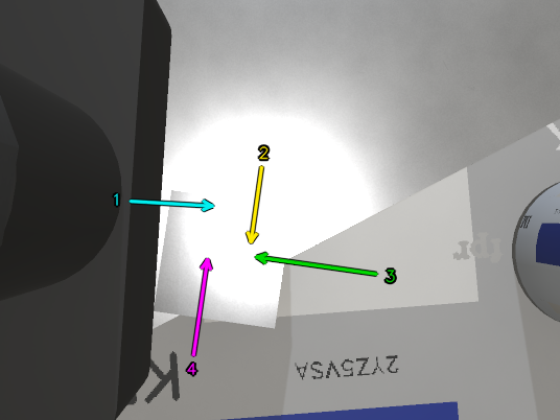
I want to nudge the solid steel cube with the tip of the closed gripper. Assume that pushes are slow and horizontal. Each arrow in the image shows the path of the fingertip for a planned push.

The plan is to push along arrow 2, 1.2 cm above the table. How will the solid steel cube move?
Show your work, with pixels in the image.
The push goes from [261, 167] to [251, 241].
In the image, it goes mostly down.
The center of mass is at [227, 255].
The push's line passes right of the center of mass.
Pushing down, right of the center of mass, turns it clockwise.
Answer: It slides, and turns clockwise by about 15° (seen from above).
